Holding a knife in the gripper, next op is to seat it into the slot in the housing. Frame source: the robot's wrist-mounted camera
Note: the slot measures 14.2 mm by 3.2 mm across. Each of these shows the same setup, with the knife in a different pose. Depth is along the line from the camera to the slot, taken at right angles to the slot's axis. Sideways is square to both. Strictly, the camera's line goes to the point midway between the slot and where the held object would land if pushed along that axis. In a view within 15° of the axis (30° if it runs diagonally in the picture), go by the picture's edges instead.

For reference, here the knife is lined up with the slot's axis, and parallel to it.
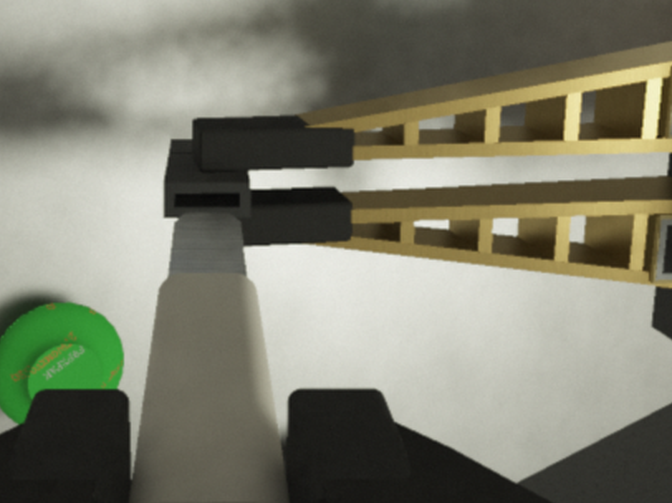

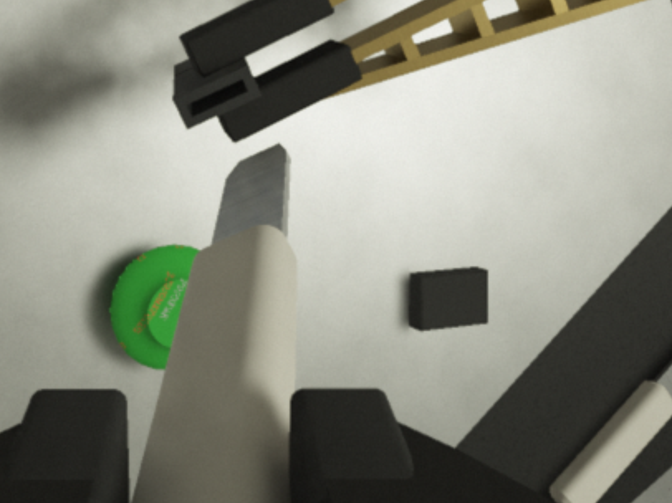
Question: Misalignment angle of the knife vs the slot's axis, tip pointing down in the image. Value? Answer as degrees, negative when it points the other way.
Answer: -5
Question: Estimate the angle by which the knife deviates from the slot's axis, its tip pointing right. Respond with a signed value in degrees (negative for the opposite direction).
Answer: 7
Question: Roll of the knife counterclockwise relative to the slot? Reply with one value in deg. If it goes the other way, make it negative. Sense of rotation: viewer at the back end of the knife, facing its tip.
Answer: 3
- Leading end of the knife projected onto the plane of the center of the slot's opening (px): [249, 119]
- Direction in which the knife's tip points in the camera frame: [0.11, -0.34, 0.93]
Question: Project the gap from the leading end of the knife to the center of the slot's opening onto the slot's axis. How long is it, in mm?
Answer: Hard to tell from nearly end-on: about 23 to 45 mm. A side view would settle it.

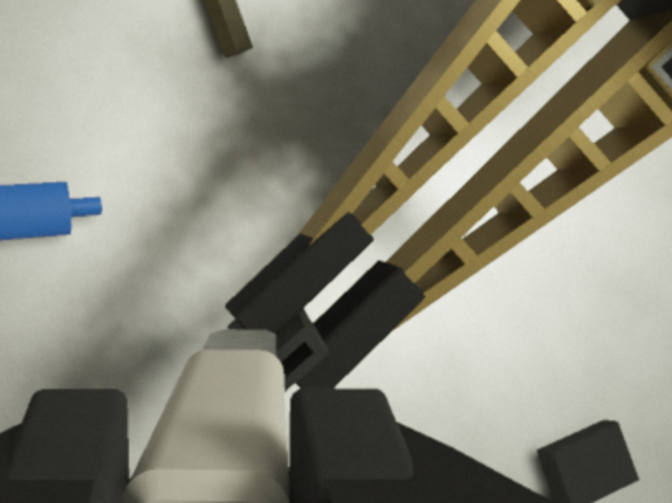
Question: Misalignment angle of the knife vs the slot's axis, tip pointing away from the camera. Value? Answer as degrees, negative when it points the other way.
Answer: 8
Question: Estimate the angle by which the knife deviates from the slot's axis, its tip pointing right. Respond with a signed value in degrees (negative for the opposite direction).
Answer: 4
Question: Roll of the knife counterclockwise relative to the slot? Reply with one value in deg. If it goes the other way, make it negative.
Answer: -42
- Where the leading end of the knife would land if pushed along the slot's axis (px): [241, 323]
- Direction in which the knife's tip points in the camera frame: [0.09, 0.04, 1.00]
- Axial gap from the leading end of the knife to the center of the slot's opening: 6 mm

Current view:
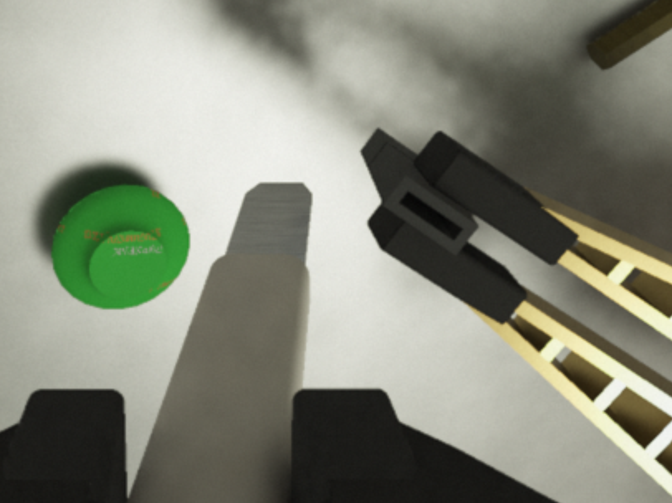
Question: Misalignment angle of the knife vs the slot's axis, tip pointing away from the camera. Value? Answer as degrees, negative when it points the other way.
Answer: 0
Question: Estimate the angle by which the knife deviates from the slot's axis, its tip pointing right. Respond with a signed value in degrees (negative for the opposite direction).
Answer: 6
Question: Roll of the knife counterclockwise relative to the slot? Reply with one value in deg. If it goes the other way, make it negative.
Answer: 37
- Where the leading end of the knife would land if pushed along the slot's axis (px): [280, 175]
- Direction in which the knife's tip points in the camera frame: [0.16, -0.28, 0.95]
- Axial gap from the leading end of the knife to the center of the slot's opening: 7 mm

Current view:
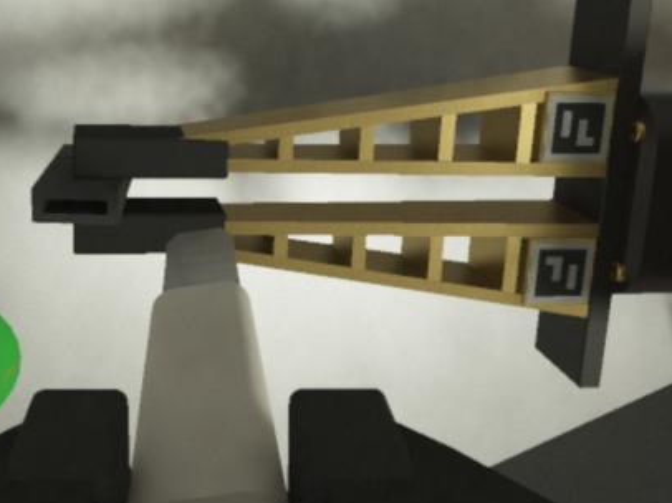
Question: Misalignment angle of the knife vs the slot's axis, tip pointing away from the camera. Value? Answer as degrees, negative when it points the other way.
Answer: 2
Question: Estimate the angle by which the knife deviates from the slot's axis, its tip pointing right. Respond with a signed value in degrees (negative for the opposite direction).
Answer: 0
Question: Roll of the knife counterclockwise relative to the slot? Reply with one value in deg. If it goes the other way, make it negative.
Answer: 10
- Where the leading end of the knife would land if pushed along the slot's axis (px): [200, 216]
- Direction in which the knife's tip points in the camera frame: [0.00, -0.18, 0.98]
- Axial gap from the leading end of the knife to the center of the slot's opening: 12 mm

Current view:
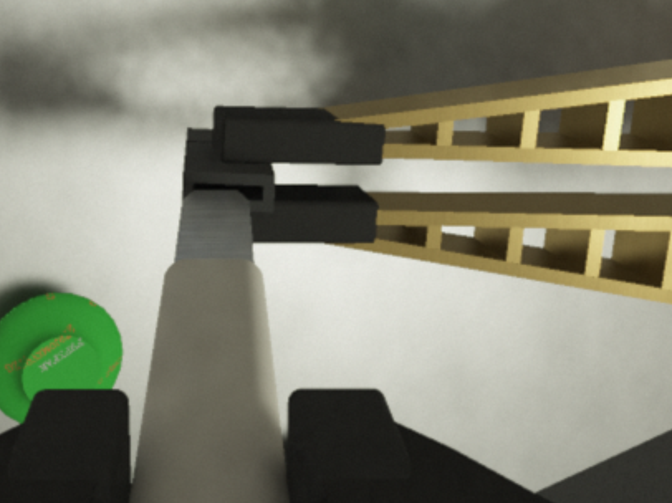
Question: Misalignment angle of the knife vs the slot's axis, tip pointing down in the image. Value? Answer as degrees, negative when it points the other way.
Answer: -3
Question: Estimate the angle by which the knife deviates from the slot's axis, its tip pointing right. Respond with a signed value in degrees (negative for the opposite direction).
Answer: 1
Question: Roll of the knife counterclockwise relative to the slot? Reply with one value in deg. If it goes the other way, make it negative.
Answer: 3
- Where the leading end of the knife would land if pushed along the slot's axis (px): [215, 191]
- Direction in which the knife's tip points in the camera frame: [0.03, -0.26, 0.96]
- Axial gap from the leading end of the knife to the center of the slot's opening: 1 mm

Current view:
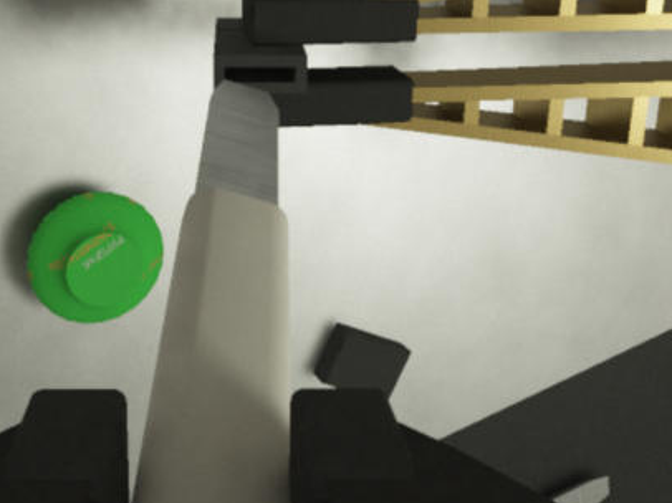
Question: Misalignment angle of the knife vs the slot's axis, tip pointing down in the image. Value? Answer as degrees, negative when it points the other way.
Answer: -11
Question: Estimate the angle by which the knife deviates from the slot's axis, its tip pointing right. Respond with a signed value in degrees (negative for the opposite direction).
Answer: 3
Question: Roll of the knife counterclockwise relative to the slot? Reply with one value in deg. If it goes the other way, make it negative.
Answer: -17
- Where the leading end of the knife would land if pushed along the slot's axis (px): [244, 78]
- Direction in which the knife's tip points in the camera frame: [0.08, -0.47, 0.88]
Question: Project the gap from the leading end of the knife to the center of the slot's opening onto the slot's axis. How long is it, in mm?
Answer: Hard to tell from nearly end-on: about 2 to 21 mm. A side view would settle it.

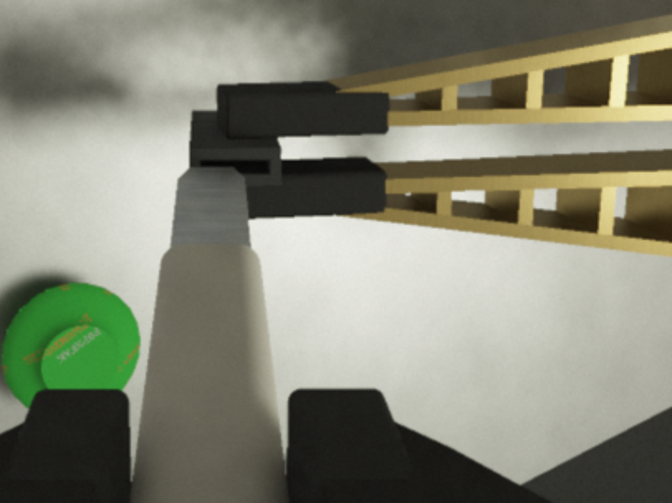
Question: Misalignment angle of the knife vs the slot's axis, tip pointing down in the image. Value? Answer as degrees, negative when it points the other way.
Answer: -6
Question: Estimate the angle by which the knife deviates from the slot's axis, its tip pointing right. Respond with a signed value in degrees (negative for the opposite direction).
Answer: 0
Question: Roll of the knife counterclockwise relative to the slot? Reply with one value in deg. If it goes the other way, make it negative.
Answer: 0
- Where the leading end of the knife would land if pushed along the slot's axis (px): [210, 166]
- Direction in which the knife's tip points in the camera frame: [0.02, -0.31, 0.95]
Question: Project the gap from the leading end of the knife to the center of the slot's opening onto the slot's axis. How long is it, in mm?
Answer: Hard to tell from nearly end-on: about 0 to 16 mm. A side view would settle it.
